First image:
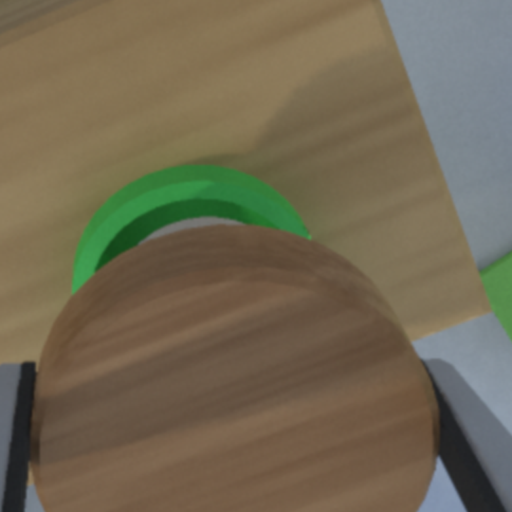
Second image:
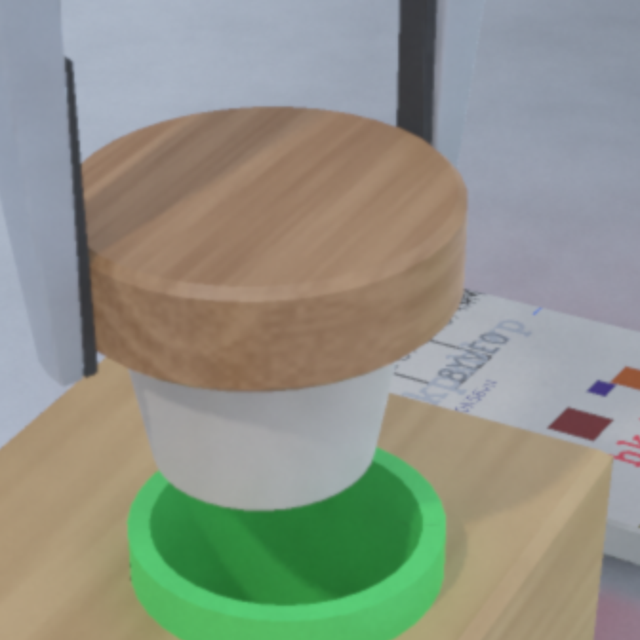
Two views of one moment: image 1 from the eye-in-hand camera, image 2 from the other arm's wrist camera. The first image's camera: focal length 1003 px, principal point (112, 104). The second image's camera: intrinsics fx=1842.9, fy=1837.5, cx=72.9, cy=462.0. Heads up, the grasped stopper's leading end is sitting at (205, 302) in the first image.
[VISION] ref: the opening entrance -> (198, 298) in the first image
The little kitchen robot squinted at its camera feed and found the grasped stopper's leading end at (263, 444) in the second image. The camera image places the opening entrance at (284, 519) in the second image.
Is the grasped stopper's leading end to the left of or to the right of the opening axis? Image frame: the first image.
right

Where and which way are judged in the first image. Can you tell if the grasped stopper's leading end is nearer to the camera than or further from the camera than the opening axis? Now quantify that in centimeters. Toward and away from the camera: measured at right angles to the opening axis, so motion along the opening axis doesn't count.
nearer, 0.4 cm

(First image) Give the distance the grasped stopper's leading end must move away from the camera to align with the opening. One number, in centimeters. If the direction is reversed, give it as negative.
0.4
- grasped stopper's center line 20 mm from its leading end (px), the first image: (223, 393)
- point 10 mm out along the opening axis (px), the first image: (205, 336)
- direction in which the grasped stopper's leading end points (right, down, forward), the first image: [-0.01, -0.31, 0.95]
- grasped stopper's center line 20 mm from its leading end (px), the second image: (259, 284)
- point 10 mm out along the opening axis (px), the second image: (283, 444)
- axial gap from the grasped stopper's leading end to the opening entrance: 0.8 cm
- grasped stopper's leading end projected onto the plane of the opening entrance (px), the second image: (264, 503)
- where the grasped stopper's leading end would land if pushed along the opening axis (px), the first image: (199, 273)
